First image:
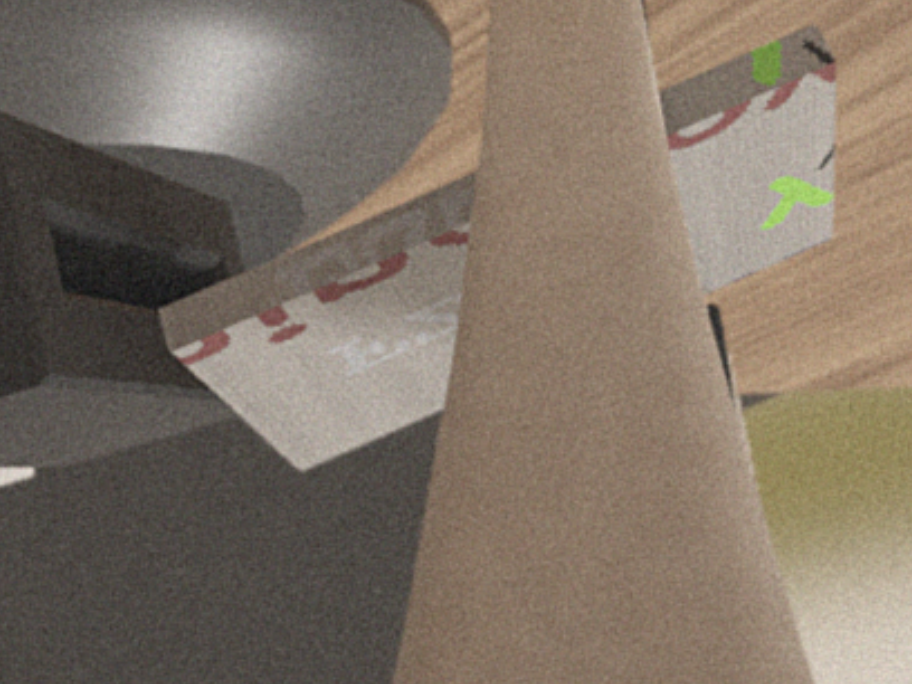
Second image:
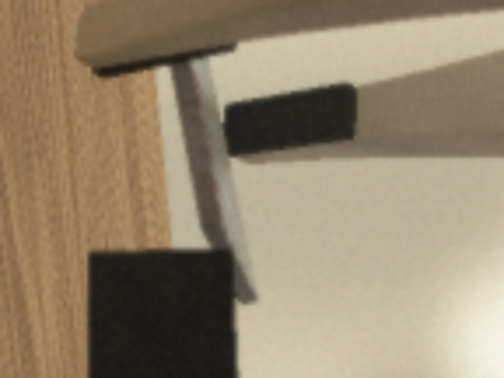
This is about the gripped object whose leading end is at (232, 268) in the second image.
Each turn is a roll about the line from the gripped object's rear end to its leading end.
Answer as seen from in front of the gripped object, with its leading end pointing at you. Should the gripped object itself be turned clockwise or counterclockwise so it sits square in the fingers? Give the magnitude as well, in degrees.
23° counterclockwise

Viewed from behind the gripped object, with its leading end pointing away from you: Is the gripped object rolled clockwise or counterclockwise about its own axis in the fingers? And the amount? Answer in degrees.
23° counterclockwise
